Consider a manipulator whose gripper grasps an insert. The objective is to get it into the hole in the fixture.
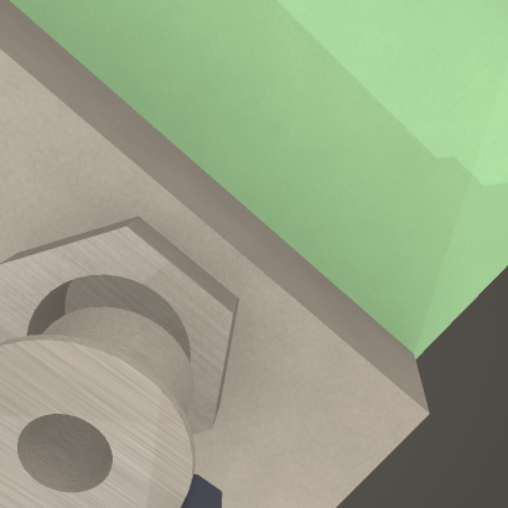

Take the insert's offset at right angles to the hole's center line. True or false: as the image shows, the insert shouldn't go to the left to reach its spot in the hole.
False
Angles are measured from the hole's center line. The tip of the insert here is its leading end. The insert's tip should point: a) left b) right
a
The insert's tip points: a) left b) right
b
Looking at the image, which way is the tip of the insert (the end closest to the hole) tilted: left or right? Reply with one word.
right
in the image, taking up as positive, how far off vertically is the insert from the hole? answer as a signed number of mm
-3.9 mm
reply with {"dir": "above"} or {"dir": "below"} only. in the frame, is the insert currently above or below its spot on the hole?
{"dir": "below"}
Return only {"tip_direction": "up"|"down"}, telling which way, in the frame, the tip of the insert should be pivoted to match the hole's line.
{"tip_direction": "down"}
